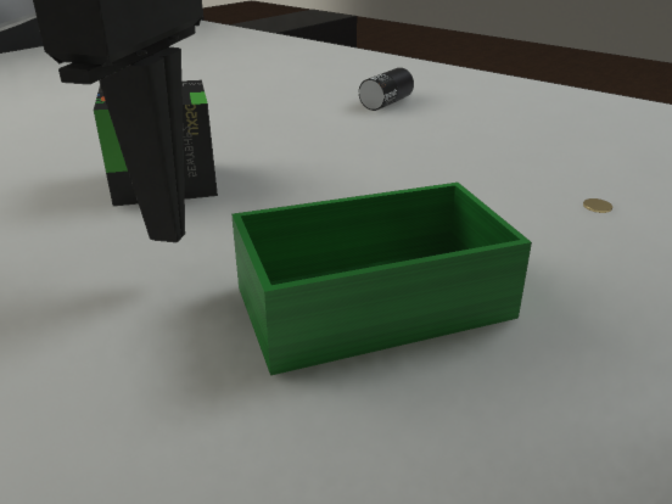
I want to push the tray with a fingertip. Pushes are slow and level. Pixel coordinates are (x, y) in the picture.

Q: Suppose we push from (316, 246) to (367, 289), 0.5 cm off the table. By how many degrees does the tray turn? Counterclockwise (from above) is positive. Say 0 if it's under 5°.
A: 0
